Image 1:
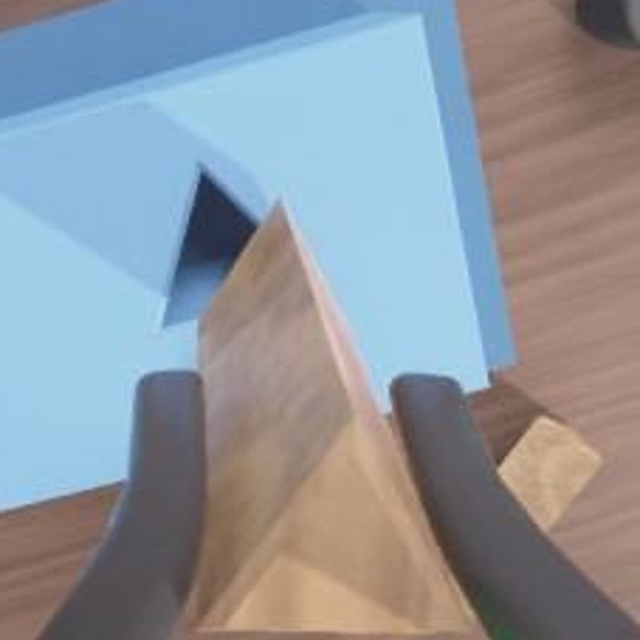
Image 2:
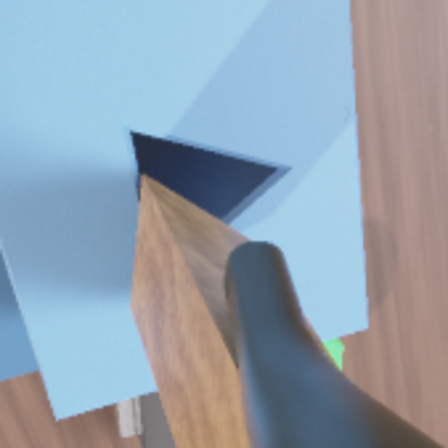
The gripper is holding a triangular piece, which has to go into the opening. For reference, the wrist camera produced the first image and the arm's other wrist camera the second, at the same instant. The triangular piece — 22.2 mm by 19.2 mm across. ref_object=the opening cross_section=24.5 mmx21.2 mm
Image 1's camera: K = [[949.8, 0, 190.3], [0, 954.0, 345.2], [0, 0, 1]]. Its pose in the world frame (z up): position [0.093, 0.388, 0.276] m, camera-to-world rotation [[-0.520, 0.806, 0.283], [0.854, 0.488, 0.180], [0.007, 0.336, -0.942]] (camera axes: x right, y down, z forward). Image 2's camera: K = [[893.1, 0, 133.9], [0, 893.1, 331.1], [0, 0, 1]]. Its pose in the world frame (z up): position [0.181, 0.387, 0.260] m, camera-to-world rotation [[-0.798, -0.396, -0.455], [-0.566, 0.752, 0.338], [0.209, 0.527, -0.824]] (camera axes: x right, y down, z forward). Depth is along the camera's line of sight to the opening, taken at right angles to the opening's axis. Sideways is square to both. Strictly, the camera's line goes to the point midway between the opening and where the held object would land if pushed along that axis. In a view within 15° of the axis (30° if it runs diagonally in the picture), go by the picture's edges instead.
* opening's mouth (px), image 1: [226, 265]
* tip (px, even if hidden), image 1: [274, 279]
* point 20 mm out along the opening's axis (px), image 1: [233, 306]
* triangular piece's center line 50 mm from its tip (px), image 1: [311, 438]
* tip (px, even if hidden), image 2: [175, 239]
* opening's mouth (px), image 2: [192, 195]
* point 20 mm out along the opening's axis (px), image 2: [231, 256]
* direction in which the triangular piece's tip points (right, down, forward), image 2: [-0.17, -0.52, 0.84]
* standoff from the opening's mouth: 0.5 mm
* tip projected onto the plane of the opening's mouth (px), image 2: [174, 238]
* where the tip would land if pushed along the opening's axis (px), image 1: [273, 278]
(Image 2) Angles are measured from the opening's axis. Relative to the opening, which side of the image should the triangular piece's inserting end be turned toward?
Left
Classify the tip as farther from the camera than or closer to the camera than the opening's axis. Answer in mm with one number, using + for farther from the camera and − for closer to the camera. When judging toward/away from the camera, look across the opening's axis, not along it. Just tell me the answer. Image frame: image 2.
+4.7
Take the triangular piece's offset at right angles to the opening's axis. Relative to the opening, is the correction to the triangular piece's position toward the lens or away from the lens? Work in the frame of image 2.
Toward the lens
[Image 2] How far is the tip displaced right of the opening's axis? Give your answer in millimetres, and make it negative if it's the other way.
-5.5
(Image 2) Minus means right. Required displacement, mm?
-5.5 mm
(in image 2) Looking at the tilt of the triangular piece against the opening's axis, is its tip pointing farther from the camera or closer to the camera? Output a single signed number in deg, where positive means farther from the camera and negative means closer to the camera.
+2
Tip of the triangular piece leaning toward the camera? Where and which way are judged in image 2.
No
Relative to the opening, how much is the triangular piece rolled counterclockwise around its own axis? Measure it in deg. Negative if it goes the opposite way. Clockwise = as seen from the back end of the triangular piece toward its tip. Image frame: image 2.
-17
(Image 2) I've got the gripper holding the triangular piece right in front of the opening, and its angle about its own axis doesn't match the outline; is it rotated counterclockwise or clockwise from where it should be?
It's rotated 17° clockwise from where it should be.
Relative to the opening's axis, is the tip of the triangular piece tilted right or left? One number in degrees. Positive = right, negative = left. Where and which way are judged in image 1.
+1
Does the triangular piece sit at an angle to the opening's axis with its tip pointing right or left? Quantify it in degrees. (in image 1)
right, 1°
